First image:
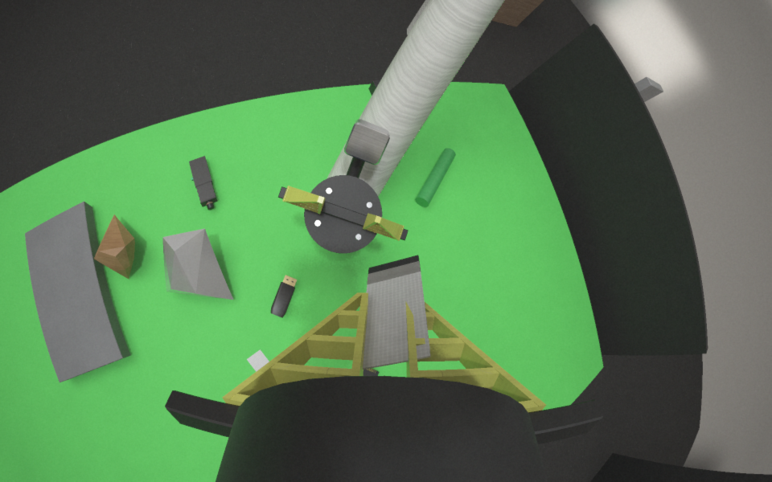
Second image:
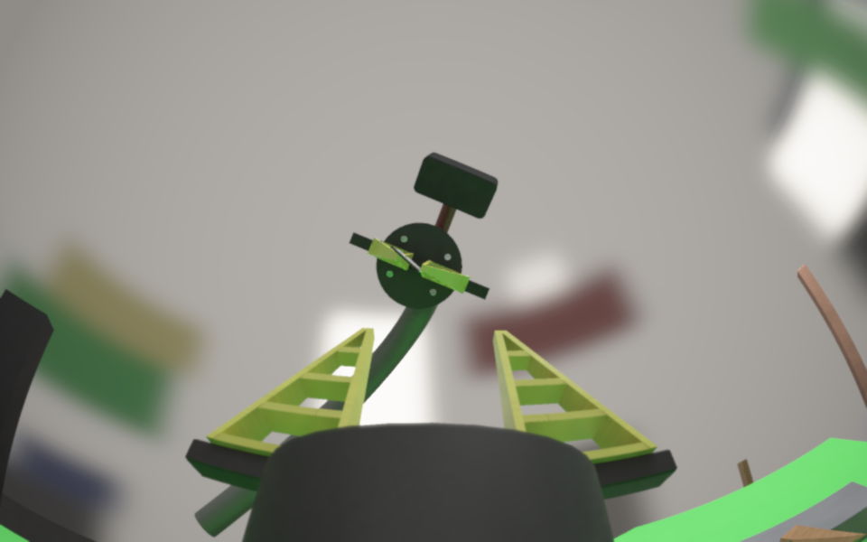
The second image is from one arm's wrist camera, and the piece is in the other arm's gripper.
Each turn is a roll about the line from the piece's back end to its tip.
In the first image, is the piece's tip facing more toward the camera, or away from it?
Away
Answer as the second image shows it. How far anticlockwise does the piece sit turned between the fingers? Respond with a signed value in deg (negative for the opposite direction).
-19
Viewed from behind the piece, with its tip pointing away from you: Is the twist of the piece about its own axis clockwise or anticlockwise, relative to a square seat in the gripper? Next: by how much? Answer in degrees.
Anticlockwise, 19°
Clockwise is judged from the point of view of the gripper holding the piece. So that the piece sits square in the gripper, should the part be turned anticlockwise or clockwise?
Clockwise
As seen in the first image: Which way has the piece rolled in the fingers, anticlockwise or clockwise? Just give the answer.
Anticlockwise
